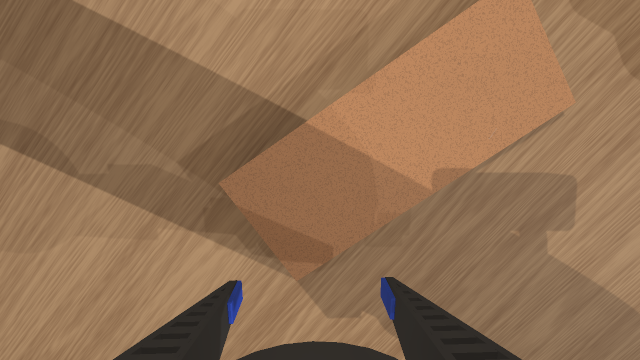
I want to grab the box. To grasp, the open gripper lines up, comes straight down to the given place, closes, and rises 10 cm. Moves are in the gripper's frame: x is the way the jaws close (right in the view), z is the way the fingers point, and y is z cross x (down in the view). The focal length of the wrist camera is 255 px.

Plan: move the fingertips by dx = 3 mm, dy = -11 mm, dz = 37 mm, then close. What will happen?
It slips out as the fingers close.

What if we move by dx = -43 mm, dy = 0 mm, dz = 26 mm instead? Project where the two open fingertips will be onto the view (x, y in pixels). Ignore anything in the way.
[182, 264] and [300, 262]

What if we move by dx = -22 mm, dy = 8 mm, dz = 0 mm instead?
[201, 304] and [339, 301]

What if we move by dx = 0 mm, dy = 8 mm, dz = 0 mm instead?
[243, 302] and [379, 299]

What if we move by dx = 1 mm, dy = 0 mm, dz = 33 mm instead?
[257, 257] and [369, 255]
